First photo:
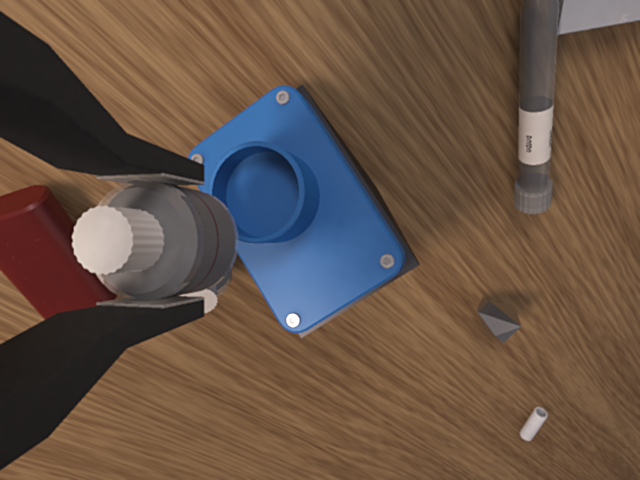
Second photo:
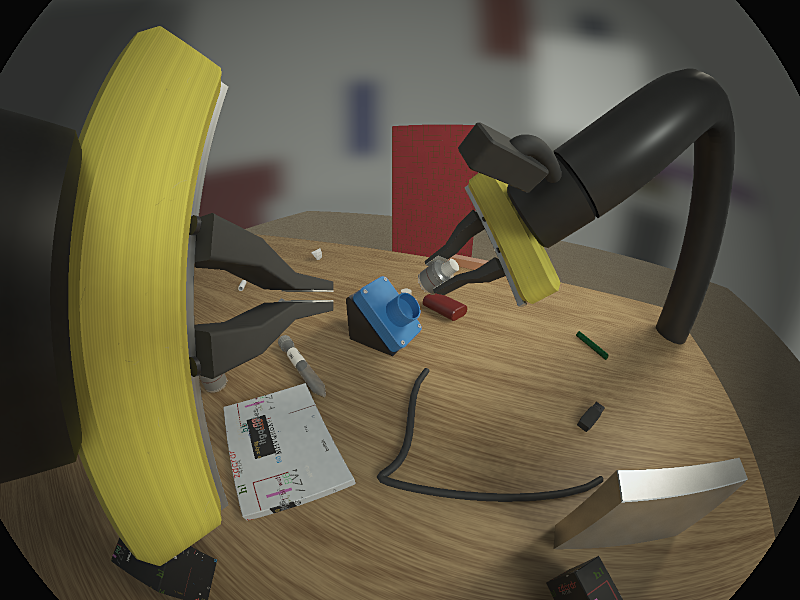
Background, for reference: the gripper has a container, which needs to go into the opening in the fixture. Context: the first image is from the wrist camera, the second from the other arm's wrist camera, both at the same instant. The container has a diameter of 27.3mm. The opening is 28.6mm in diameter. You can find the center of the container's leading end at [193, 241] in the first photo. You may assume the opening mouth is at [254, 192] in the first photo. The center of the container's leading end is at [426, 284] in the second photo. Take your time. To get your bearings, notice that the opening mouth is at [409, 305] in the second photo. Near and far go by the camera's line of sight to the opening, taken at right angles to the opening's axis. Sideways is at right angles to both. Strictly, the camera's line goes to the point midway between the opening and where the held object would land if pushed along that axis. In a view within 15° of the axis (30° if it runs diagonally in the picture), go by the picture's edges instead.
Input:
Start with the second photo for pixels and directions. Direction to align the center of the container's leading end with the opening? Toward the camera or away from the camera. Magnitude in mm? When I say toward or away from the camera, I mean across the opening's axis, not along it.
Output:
toward, 15 mm

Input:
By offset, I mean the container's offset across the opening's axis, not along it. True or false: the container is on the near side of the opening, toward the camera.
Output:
False

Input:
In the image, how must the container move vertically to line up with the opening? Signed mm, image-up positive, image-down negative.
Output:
-9 mm

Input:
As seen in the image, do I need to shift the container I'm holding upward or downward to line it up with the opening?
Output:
downward
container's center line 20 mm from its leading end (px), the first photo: [155, 240]
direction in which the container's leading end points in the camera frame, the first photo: [0.22, 0.01, 0.98]
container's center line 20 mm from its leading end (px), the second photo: [439, 274]
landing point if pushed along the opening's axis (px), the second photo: [412, 294]
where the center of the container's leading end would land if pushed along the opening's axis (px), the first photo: [228, 240]
